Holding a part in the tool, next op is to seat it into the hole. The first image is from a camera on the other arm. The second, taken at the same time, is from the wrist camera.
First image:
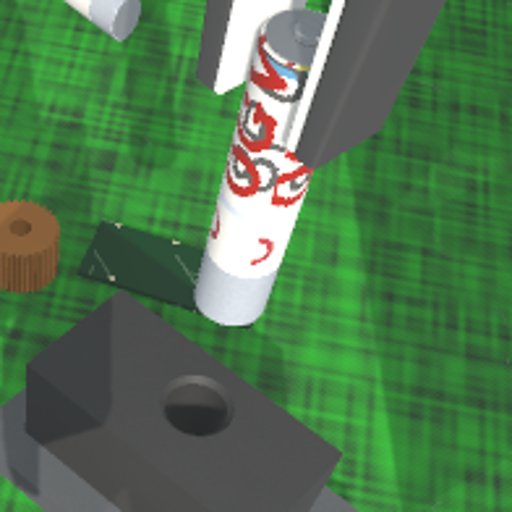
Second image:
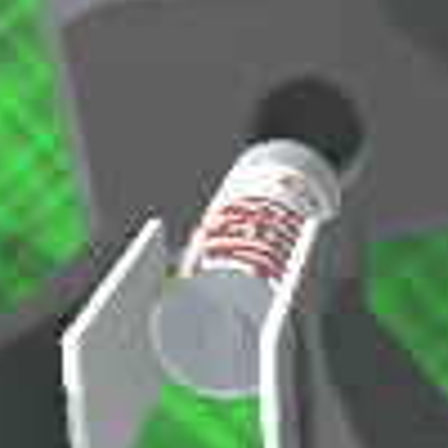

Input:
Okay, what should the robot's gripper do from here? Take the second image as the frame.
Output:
It's lined up and straight, so push it straight in.
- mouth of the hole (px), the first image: (197, 405)
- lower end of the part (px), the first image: (229, 299)
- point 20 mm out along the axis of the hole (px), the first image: (215, 345)
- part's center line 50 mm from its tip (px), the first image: (308, 37)
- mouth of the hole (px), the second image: (310, 137)
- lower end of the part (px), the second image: (283, 195)
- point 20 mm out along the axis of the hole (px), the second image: (295, 170)
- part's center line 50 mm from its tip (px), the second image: (224, 331)
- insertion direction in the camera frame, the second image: [0.00, -0.32, 0.95]
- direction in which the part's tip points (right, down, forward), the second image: [-0.01, -0.32, 0.95]
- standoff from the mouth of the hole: 32.9 mm
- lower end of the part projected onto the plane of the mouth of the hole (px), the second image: (310, 137)
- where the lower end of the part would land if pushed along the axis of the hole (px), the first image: (197, 405)
